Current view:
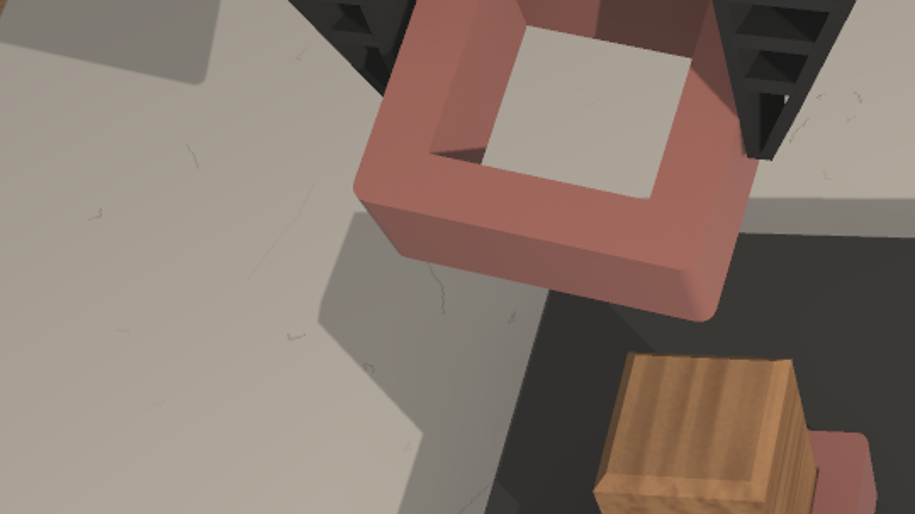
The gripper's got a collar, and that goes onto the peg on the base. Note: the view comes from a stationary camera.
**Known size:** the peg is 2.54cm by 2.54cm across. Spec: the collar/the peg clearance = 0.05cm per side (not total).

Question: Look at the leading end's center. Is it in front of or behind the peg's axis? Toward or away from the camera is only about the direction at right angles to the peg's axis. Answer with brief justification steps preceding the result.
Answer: Leading end at (597, 139), peg at (691, 416)
Gap along the axis ≈ 52.0 mm
Pushed straight on, it lands at (676, 388)
Its miss has a component of 31.6 px away from the viewer
Scale that way ≈ 5.39 px/mm
Offset = 31.6 / 5.39 = 5.9 mm
=> Behind
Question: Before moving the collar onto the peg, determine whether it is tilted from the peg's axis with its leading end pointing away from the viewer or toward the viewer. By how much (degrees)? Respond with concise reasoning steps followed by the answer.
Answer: Leading end at (597, 139)
10 mm back along its center line: (581, 100)
If it were straight, that would be at (578, 79)
The difference has a component of 17.9 px toward the viewer
At about 5.81 px/mm, that's 17.9 / 5.81 = 3.1 mm
Its back end leans asin(3.1 / 10) = 18° that way, so its leading end points away from the viewer
=> 18° away
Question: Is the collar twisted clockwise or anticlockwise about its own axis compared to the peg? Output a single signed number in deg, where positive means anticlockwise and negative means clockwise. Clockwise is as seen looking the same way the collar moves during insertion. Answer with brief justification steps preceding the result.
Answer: Across its leading end, its midline runs from (441, 106) to (756, 172)
Matched to the peg, that would run from (436, 126) to (760, 151)
So it's rolled about 8° clockwise
=> -8
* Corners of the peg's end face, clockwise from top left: (635, 355), (774, 361), (750, 481), (605, 473)
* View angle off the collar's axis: 29°
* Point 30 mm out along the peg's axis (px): (650, 285)
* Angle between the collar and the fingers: 30°
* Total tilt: 18°
